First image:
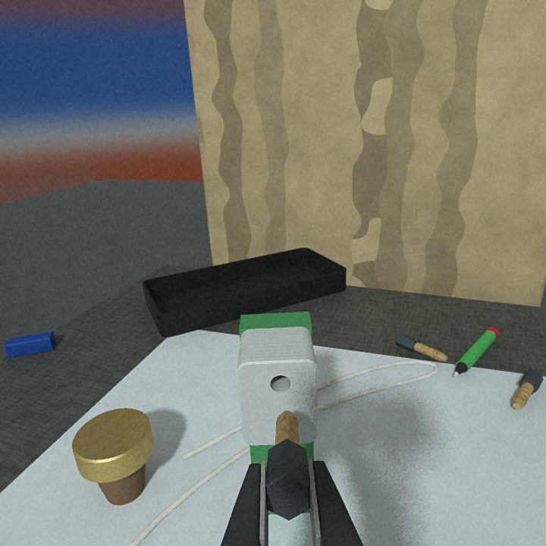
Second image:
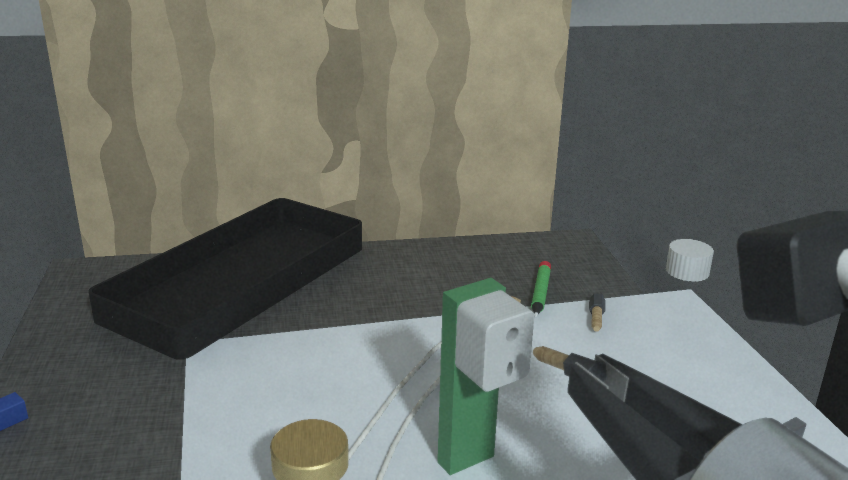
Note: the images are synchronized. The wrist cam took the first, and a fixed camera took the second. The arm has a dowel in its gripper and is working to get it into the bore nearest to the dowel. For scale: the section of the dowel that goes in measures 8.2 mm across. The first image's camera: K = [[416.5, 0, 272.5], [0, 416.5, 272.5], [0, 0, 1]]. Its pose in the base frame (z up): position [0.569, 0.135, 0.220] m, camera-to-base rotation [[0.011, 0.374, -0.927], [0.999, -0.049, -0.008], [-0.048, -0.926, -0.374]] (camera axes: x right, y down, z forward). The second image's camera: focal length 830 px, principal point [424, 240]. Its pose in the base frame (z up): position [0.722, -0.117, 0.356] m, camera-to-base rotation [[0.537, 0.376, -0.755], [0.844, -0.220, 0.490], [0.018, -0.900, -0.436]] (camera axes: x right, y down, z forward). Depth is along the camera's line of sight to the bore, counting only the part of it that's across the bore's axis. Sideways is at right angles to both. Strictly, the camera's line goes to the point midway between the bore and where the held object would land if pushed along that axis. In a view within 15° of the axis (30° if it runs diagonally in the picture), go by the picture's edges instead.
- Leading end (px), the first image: [287, 416]
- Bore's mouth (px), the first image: [280, 384]
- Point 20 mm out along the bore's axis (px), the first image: [281, 417]
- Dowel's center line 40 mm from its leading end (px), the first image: [287, 479]
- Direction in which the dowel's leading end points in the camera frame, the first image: [0.03, -0.10, 0.99]
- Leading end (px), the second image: [536, 351]
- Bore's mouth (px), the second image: [512, 334]
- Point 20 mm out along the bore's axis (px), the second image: [535, 352]
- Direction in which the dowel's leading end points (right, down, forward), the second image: [-0.50, -0.11, 0.86]
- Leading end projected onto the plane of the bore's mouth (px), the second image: [515, 335]
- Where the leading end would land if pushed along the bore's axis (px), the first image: [285, 386]
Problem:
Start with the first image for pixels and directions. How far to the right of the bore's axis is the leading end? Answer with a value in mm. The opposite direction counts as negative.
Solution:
2.0
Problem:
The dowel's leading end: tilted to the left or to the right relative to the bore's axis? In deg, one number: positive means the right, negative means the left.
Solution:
1
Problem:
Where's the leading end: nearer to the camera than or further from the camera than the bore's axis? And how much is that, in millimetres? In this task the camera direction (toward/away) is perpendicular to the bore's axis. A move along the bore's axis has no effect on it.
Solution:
Further, 1.4 mm
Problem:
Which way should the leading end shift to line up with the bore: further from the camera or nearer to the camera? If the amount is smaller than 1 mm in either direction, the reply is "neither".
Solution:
Nearer
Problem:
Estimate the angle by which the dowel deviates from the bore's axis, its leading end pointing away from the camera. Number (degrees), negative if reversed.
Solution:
16
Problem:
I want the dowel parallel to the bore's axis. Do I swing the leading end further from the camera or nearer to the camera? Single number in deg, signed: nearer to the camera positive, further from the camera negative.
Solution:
16
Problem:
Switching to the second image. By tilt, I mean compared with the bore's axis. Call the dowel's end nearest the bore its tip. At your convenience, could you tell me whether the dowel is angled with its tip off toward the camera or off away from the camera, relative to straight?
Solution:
Away
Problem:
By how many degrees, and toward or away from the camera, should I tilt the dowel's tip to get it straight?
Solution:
13 degrees, toward the camera.
